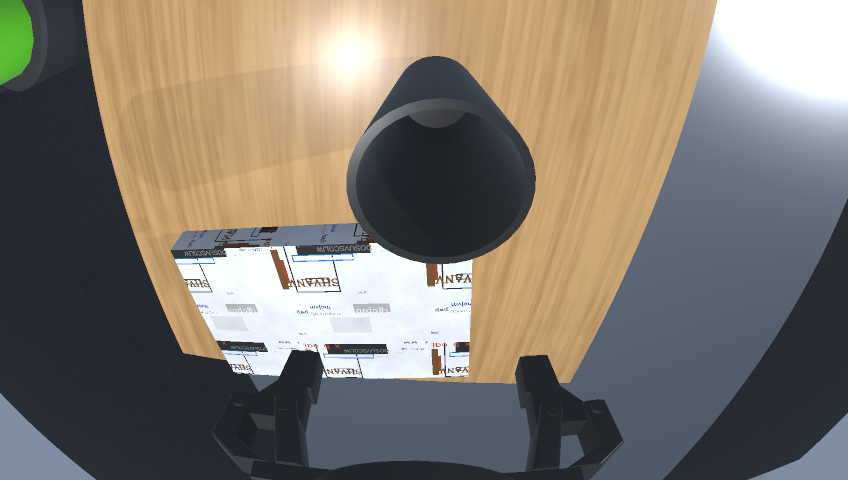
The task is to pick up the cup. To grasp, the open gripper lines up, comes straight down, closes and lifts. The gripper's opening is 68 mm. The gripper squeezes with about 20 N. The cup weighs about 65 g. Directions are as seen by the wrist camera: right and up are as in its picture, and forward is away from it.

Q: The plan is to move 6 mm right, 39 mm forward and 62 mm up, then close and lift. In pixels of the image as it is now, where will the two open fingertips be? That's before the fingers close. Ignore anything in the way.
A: [356, 192] and [514, 195]

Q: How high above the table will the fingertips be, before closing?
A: 85 mm

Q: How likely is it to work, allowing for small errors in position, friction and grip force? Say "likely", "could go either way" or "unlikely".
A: likely

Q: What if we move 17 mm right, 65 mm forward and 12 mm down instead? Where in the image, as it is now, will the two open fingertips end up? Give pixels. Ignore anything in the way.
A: [386, 348] and [521, 349]

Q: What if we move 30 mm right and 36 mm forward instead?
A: [410, 338] and [564, 338]

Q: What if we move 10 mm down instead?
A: [324, 387] and [517, 391]

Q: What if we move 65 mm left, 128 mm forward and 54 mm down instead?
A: [276, 380] and [374, 387]

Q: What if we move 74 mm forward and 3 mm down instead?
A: [355, 327] and [486, 329]

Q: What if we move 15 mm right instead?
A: [364, 361] and [558, 362]

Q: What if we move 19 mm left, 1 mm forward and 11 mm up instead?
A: [270, 327] and [464, 334]

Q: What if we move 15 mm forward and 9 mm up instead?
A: [329, 326] and [509, 330]
